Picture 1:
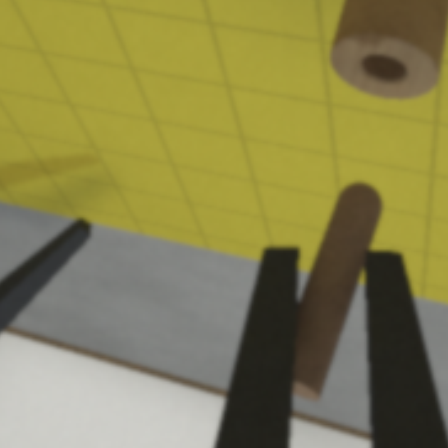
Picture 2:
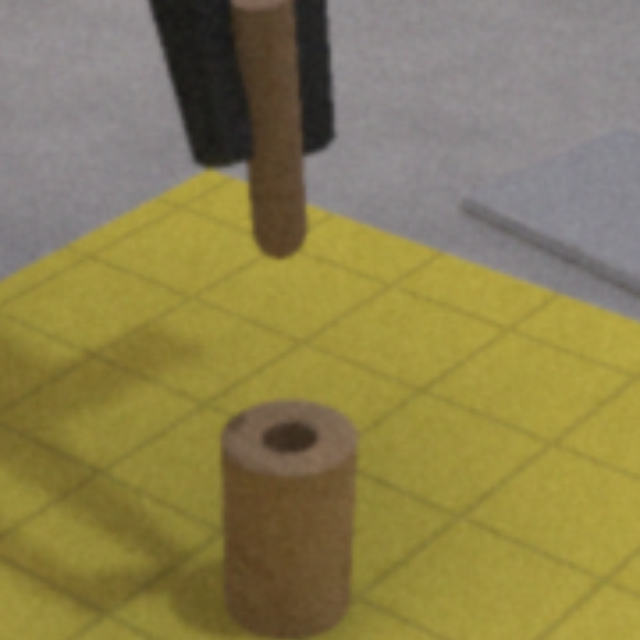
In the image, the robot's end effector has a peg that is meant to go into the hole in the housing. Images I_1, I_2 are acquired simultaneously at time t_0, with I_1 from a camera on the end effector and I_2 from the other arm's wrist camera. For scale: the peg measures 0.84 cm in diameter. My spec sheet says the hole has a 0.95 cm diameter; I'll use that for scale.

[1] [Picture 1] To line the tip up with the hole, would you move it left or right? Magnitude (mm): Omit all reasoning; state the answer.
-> 1.8 mm left
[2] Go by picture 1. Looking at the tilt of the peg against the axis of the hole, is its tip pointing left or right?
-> Right
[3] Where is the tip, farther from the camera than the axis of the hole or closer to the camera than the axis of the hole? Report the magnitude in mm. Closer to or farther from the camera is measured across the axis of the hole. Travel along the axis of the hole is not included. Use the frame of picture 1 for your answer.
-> 4.0 mm closer
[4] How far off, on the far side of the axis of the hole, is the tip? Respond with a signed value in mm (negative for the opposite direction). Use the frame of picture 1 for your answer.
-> -4.0
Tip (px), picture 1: (366, 185)
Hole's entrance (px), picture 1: (383, 69)
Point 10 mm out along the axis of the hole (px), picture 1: (373, 111)
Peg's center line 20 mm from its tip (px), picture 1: (329, 291)
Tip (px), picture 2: (282, 254)
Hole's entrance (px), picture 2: (289, 435)
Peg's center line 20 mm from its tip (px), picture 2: (271, 118)
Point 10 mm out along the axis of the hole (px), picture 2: (290, 378)
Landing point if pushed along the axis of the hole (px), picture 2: (280, 421)
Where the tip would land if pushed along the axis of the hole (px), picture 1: (394, 61)
